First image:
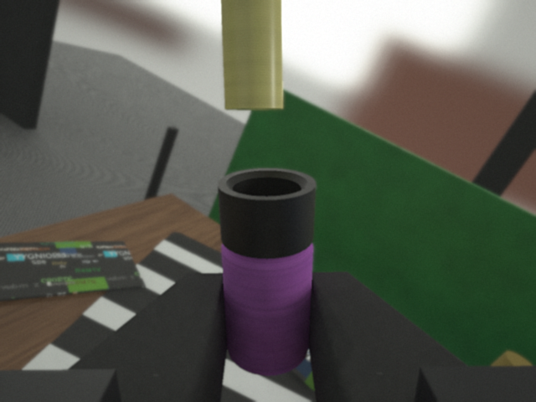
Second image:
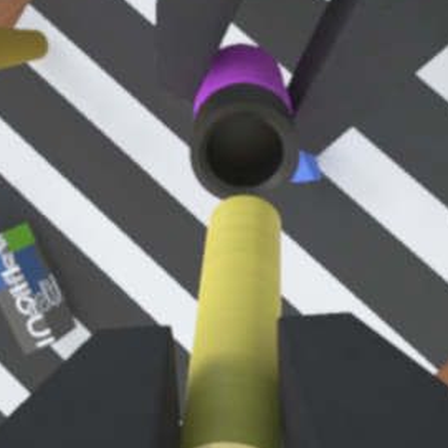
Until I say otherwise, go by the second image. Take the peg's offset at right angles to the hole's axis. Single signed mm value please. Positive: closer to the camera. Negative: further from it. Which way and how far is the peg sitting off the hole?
-5.0
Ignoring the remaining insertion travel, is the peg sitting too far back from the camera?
Yes.
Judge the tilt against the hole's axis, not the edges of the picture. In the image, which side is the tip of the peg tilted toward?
Right
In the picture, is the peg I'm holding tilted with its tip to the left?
No
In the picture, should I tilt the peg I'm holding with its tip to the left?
Yes
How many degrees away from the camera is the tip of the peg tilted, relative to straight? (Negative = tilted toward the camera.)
-9°
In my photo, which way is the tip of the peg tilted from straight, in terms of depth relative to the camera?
Toward the camera
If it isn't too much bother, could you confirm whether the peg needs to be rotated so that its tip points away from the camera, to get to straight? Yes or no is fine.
Yes
